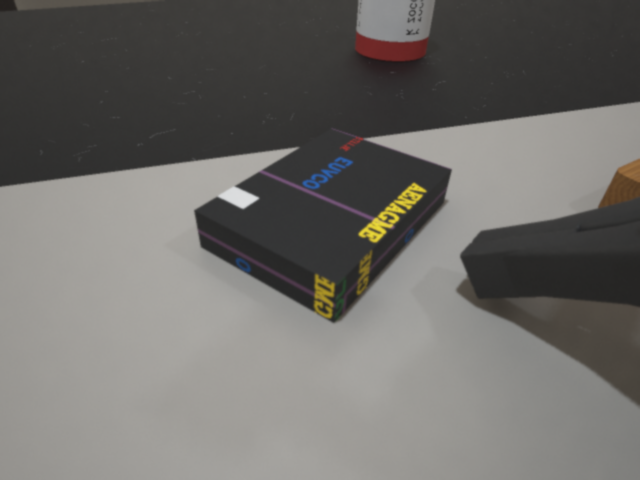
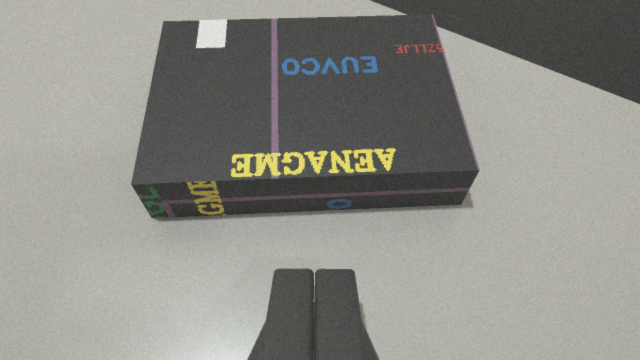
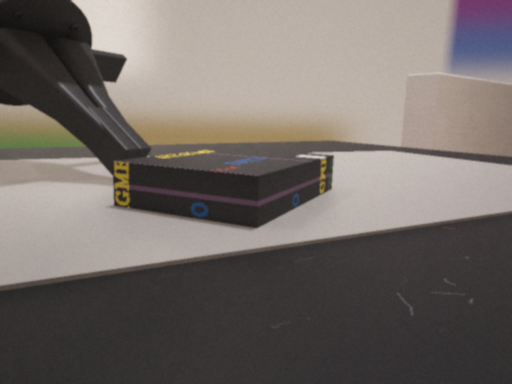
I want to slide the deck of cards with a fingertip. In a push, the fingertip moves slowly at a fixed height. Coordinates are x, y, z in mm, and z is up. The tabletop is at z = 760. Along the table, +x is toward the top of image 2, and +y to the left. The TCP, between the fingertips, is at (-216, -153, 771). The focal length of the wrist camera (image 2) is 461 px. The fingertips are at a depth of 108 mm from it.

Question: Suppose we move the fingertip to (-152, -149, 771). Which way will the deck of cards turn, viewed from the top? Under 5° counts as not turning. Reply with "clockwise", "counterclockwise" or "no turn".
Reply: no turn

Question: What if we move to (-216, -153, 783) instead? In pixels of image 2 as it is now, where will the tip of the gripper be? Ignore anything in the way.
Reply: (314, 283)

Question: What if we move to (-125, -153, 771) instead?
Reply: (316, 41)

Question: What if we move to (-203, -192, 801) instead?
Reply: (511, 188)

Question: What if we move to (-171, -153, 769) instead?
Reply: (315, 155)
